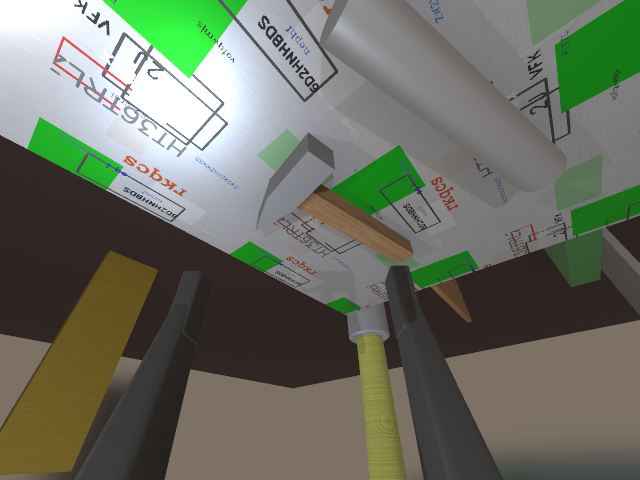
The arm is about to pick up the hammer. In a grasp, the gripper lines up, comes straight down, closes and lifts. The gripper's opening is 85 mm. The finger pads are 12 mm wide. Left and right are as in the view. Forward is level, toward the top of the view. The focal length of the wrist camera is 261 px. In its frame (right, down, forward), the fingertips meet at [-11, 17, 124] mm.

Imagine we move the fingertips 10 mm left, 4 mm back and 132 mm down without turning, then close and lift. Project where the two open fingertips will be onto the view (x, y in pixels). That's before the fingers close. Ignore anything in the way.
[237, 139] and [343, 136]

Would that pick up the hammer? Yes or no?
No
